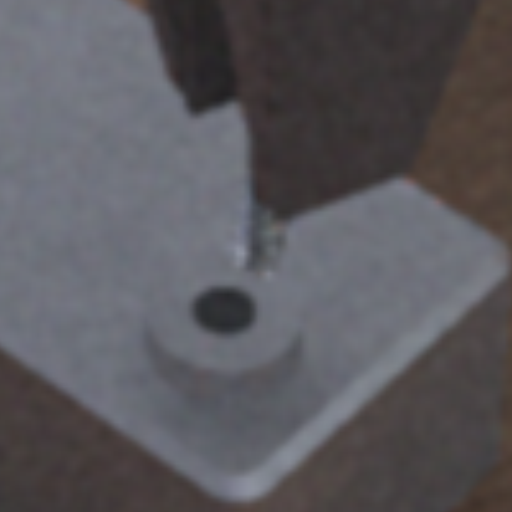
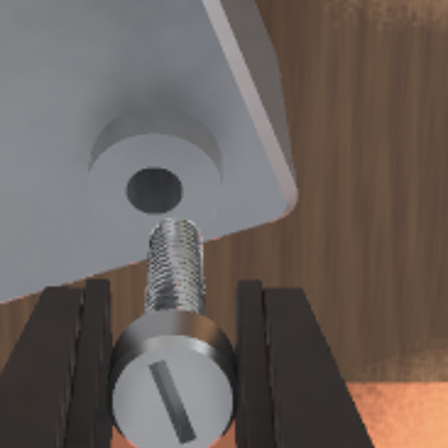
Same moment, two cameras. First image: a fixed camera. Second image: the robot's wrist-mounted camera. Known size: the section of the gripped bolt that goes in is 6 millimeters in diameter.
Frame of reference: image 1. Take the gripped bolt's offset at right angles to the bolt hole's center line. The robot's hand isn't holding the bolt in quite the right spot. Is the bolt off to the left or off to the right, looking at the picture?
It's off to the right.

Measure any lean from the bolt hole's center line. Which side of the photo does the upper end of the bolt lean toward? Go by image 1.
The right.

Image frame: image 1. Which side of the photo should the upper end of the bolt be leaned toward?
The left.

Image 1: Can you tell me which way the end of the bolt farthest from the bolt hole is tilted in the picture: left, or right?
Right

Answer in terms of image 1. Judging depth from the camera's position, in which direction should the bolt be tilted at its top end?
Toward the camera's position

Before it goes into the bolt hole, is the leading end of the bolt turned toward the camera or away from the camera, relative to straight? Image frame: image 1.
toward

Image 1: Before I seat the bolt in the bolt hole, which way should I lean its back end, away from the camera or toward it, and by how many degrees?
Toward the camera, by 6 degrees.

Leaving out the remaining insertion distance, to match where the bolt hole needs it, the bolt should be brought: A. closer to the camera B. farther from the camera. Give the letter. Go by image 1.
B

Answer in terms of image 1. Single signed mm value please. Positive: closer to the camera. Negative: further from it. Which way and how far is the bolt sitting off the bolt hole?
1.5
